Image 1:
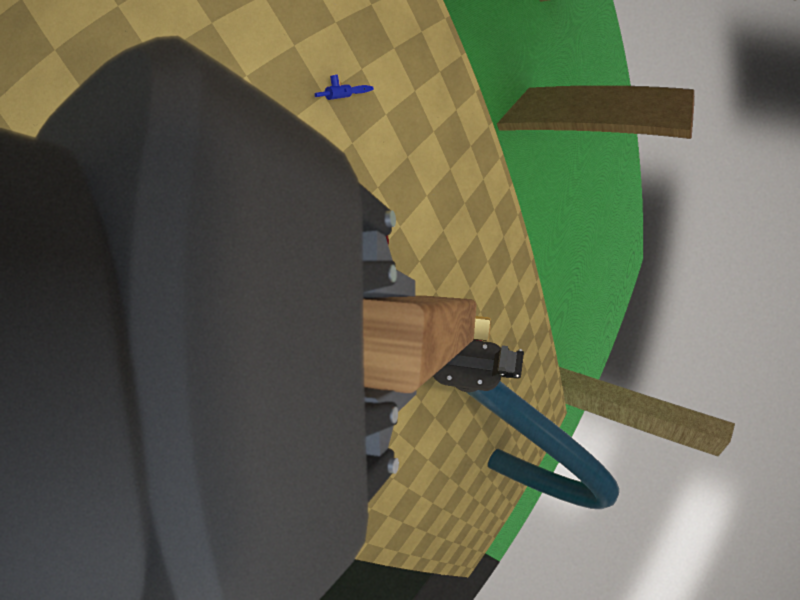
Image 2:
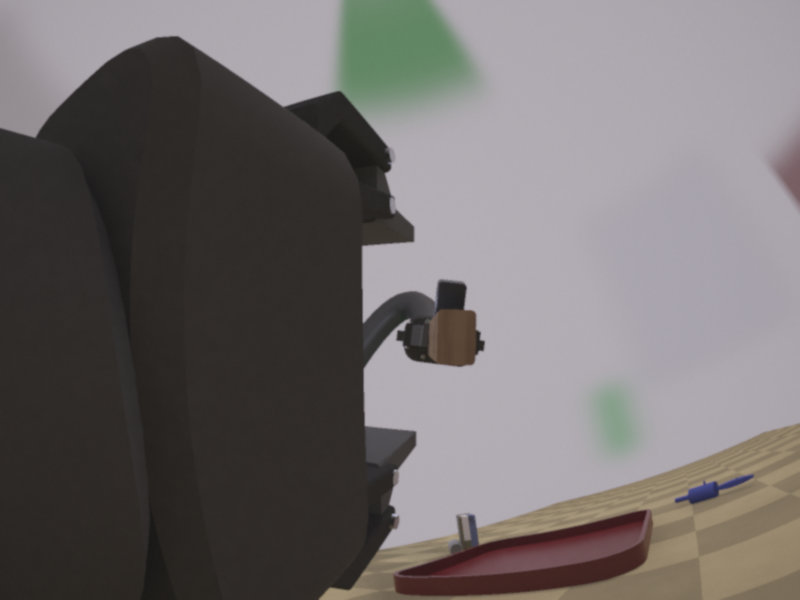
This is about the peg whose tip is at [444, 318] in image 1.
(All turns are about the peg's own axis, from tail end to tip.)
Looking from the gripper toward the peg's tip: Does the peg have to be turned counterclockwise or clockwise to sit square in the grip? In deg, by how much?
6° counterclockwise
